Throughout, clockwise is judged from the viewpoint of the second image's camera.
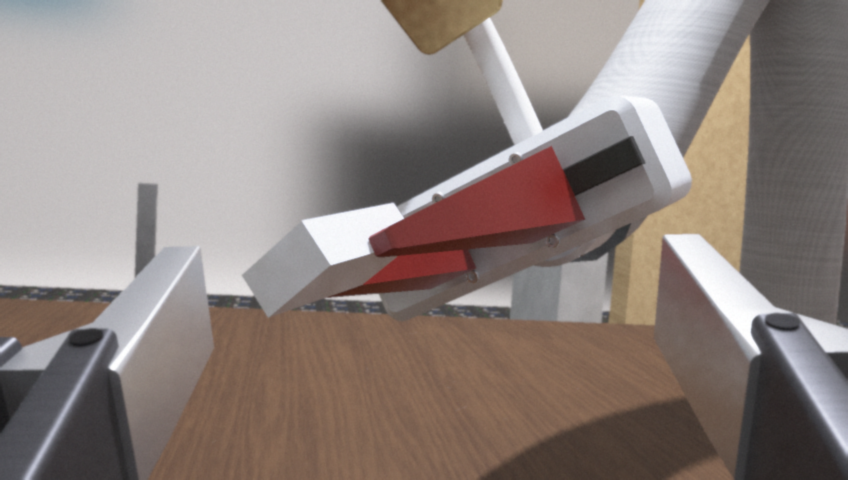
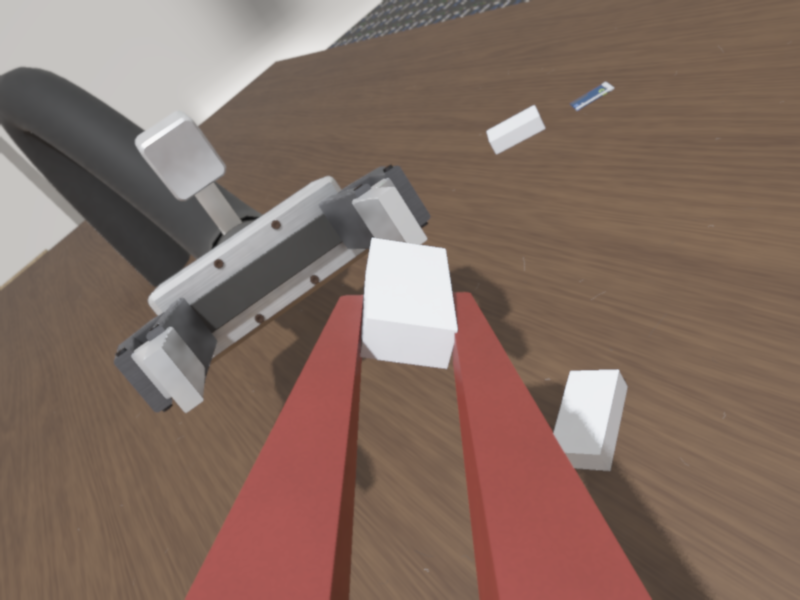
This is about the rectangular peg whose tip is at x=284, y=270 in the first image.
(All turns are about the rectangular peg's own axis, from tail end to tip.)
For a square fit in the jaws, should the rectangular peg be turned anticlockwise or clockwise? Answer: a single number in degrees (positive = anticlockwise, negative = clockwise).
11.5
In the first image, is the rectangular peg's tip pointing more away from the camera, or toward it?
Toward
